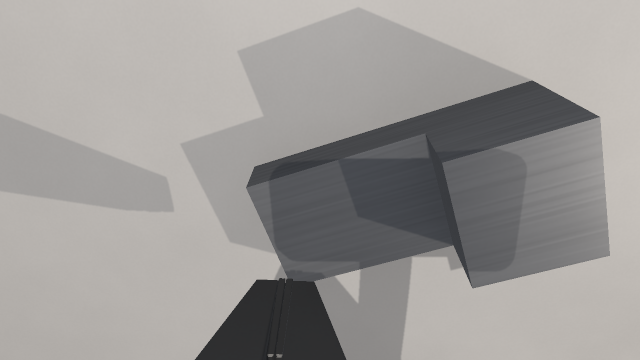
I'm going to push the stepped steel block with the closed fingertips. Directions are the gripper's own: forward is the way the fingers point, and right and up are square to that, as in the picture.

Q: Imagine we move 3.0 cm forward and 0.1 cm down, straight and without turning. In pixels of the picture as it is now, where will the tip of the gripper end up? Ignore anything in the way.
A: (294, 235)

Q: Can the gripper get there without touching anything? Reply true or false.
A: false

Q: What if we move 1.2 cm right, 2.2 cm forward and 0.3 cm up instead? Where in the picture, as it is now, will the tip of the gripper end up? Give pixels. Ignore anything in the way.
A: (329, 241)

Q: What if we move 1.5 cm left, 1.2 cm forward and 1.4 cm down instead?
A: (244, 298)

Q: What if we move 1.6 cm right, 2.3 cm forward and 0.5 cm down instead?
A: (339, 257)
